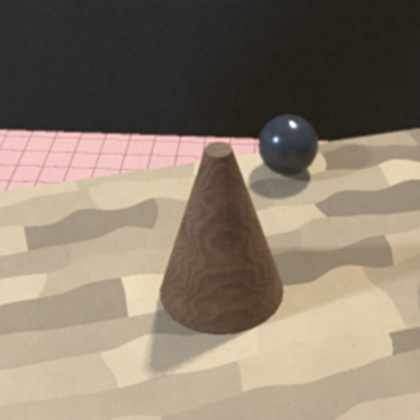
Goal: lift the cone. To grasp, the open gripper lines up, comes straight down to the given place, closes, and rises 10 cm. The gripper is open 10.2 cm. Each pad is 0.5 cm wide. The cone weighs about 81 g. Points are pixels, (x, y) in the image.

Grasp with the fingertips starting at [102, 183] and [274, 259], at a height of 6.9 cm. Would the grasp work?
No.
